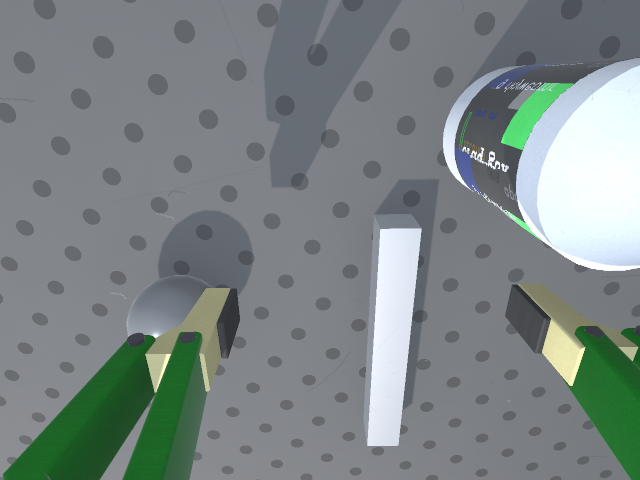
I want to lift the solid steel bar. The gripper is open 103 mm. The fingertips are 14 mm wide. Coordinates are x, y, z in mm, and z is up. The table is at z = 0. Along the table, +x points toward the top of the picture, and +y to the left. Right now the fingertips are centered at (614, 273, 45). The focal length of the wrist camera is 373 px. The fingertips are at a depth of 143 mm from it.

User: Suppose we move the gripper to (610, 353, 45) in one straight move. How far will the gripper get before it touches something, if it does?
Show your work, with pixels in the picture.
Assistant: Path of the gripper's tip: (373, 302) to (165, 312)
Height above the table: 45 mm to 45 mm
Nothing is in the way.
Answer: All the way
